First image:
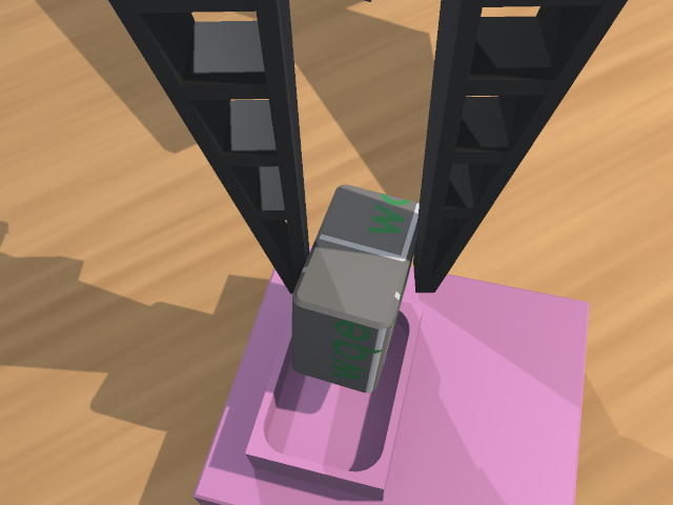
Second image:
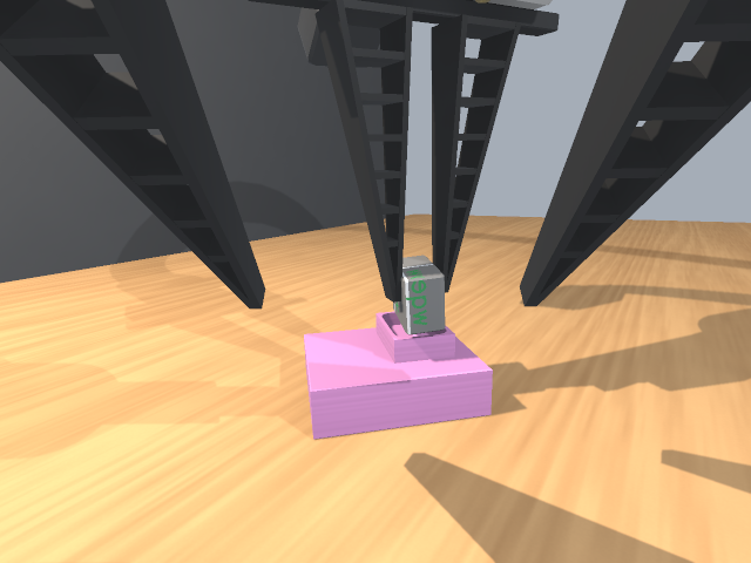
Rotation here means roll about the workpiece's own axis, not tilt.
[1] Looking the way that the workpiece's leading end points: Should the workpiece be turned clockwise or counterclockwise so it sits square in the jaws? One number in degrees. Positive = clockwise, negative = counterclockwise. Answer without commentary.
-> -16

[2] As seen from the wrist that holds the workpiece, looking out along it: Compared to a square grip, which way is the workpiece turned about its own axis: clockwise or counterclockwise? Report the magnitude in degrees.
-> clockwise, 16 degrees

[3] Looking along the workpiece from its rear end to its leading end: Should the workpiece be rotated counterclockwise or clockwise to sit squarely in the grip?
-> counterclockwise

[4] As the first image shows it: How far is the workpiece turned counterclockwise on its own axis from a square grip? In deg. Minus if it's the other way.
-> -16
